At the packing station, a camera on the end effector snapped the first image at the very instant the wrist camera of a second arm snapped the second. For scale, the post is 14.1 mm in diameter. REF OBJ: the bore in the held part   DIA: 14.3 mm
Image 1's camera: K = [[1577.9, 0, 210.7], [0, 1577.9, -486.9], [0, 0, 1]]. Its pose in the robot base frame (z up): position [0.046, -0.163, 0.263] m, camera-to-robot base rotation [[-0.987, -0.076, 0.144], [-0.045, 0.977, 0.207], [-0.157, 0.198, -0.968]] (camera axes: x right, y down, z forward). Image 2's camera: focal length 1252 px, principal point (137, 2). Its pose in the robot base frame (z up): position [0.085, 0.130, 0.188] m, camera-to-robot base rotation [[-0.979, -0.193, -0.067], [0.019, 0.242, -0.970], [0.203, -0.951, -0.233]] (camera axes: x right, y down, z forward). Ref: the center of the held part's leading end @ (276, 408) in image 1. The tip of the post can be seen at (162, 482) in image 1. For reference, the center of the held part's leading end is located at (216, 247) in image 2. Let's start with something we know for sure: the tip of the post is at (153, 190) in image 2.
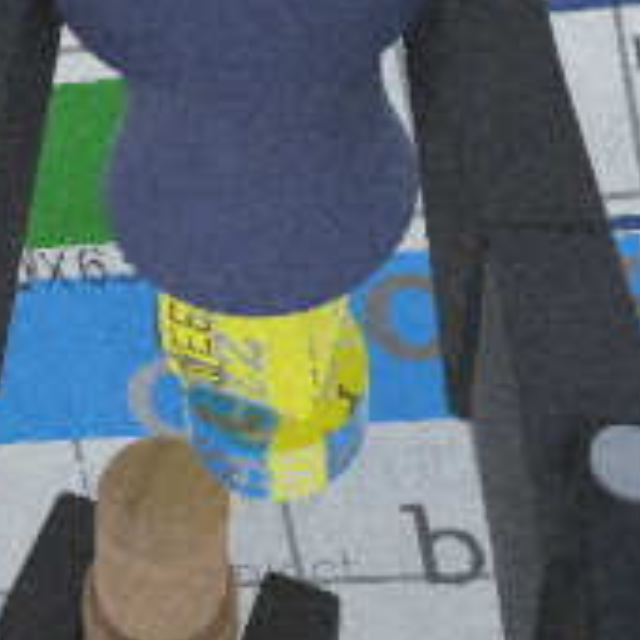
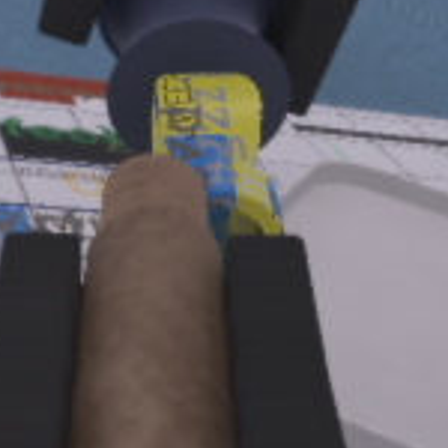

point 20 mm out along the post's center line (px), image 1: (163, 342)
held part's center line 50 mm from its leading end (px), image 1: (251, 74)
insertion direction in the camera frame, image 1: [-0.02, 0.93, 0.37]
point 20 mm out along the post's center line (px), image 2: (154, 119)
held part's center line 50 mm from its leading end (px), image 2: (193, 55)
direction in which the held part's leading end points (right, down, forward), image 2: [0.03, 0.51, -0.86]
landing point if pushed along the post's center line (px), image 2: (216, 257)
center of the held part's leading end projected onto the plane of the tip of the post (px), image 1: (276, 424)
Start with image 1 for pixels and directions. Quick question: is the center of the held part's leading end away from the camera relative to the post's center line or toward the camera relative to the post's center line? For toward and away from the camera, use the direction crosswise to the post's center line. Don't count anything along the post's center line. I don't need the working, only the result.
away
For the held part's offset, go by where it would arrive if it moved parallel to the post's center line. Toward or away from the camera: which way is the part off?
Away from the camera
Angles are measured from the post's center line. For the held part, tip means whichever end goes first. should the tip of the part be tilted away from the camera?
no
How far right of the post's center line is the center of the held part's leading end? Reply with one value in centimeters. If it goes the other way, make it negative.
+1.19
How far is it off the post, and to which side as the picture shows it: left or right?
11.9 mm to the right
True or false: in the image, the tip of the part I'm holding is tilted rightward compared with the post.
True
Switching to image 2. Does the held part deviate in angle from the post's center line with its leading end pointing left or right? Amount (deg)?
right, 2.1°
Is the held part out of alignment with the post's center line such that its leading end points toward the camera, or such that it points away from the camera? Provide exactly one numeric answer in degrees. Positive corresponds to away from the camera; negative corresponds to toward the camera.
+7.2
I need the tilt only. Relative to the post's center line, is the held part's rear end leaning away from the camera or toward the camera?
toward
